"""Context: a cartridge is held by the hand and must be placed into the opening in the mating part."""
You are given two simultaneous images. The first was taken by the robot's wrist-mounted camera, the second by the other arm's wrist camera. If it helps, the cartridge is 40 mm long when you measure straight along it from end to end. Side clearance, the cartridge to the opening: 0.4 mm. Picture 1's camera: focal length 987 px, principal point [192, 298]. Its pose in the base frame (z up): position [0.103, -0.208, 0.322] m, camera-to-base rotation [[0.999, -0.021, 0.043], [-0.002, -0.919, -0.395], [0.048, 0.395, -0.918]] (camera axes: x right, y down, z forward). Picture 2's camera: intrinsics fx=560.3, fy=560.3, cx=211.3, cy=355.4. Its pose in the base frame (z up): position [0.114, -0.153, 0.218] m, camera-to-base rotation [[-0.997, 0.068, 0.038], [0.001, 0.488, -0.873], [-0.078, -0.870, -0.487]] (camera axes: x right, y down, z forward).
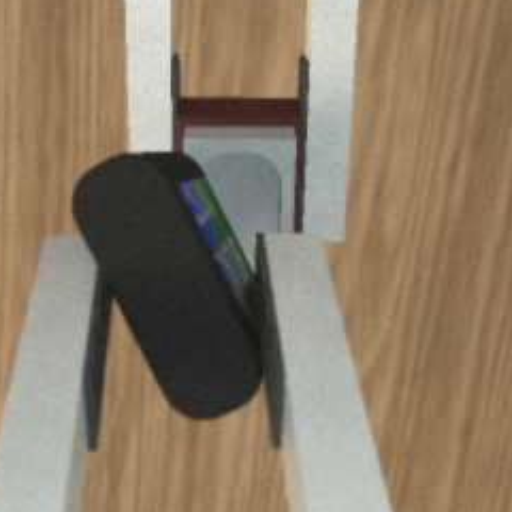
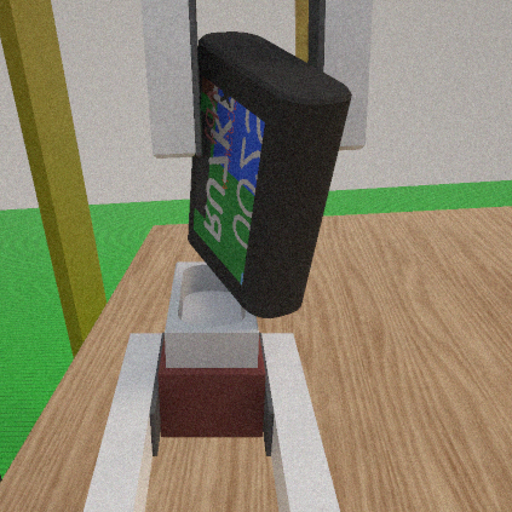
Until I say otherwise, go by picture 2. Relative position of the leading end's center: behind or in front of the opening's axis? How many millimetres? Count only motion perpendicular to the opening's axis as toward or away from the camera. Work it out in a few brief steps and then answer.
Picture 2: leading end at [241, 269], opening at [211, 291]
Picture 1: leading end at [200, 254], opening at [238, 254]
Let g be the gap along the axis, d the offset away from picture 2's camera, and s the offset to the right in picture 2
s ≈ 6.2 mm
In picture 2 it looks 4.5 mm out along the axis: 0.93 g + 0.38 d - 0.01 s = 4.5
In picture 1 it looks -0.3 mm out along the axis: 0.36 g + 0.93 d - 0.07 s = -0.3
Solving: g = 5.8 mm, d = -2.1 mm
=> 2.1 mm in front
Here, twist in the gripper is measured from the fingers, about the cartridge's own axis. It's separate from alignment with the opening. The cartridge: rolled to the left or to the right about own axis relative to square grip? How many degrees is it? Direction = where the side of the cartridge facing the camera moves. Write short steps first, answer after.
Across its leading end, its midline runs from [216, 275] to [264, 263]
Square in the fingers, that would run from [213, 268] to [268, 271]
So it's rolled about 26° to the right
=> 26° right
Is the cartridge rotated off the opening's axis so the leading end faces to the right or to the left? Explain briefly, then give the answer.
Leading end at [241, 269]
30 mm back along its center line: [261, 124]
If it were straight, that would be at [245, 112]
The difference has a component of 14.3 px to the right
At about 5.68 px/mm, that's 14.3 / 5.68 = 2.5 mm
Its back end leans asin(2.5 / 30) = 5° that way, so its leading end points to the left
=> Left
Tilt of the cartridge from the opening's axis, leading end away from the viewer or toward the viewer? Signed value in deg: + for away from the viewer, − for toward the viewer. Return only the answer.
15
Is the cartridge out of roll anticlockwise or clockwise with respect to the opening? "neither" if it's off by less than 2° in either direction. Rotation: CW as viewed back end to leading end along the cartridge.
Anticlockwise
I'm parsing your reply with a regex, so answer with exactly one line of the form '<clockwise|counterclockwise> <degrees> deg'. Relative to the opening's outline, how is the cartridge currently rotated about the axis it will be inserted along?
counterclockwise 28 deg
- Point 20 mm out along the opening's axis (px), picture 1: [239, 304]
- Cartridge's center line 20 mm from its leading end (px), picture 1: [185, 269]
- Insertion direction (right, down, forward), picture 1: [0.03, -0.40, 0.92]
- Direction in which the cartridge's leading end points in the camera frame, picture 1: [0.11, -0.15, 0.98]
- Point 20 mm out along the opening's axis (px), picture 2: [211, 197]
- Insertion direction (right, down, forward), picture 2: [0.00, 0.88, 0.48]
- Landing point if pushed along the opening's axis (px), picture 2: [240, 295]
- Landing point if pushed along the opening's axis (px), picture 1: [200, 241]
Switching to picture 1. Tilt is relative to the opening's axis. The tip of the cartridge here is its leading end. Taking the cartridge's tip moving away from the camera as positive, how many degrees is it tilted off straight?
15°
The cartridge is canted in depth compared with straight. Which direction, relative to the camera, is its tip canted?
Away from the camera
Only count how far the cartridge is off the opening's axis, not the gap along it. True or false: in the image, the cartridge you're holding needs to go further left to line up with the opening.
False
